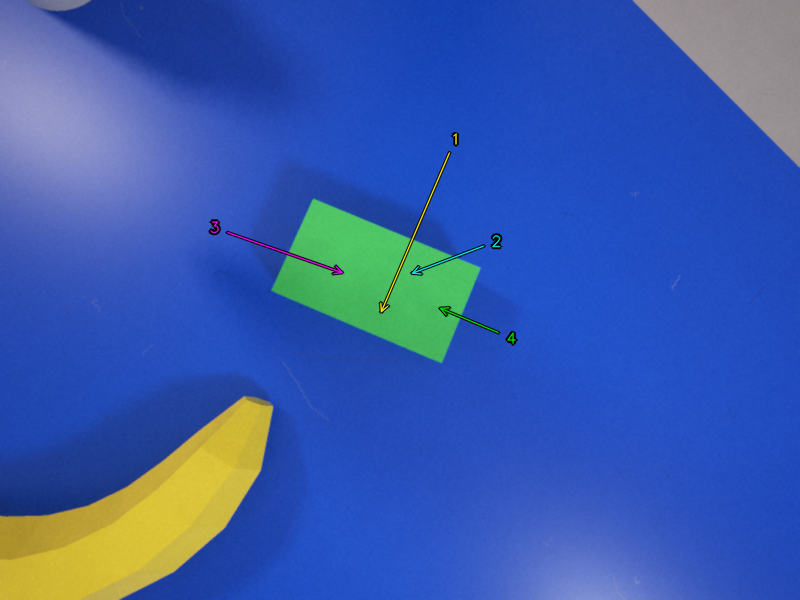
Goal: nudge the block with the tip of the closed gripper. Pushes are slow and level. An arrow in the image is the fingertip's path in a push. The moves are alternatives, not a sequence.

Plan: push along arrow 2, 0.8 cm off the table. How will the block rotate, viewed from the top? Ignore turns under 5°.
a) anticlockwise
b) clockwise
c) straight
b

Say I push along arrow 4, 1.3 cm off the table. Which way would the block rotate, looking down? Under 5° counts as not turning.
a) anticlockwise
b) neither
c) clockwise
b

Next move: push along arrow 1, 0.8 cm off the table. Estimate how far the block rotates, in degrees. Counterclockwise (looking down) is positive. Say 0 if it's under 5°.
-31
